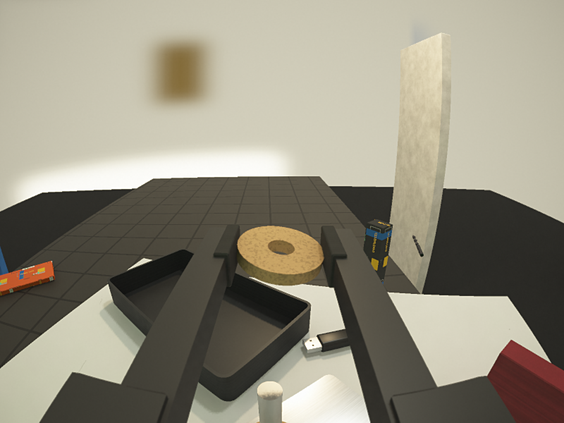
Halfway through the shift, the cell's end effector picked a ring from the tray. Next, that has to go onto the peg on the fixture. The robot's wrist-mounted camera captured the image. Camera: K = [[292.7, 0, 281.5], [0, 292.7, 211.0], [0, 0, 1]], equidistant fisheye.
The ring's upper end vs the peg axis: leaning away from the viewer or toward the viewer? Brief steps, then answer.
If it were straight, the ring would be seen about 63° from end-on
It's seen about 56° from end-on
Its upper end leans 63 - 56 = 7° toward the viewer, so its lower end points away from the viewer
Final answer: Toward

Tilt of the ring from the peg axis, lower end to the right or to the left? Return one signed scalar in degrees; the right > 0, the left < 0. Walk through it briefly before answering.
Lower end at (279, 258)
10 mm back along its center line: (282, 238)
If it were straight, that would be at (279, 236)
The difference has a component of 3.4 px to the right
At about 2.51 px/mm, that's 3.4 / 2.51 = 1.4 mm
Its upper end leans asin(1.4 / 10) = 8° that way, so its lower end points to the left
Final answer: -8

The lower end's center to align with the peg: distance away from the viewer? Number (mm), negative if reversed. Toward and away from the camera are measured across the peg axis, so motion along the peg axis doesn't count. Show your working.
Lower end at (279, 258), peg at (269, 390)
Gap along the axis ≈ 47.7 mm
Pushed straight on, it lands at (278, 343)
Its miss has a component of 47.4 px away from the viewer
Scale that way ≈ 1.57 px/mm
Offset = 47.4 / 1.57 = 30.2 mm
Final answer: -30.2

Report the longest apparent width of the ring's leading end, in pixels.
86 px

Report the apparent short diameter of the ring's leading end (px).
48 px

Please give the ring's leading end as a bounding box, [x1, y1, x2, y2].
[236, 236, 320, 286]

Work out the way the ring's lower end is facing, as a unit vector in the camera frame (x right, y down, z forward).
[-0.15, 0.90, 0.42]

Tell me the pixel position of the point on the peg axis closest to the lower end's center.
(267, 301)
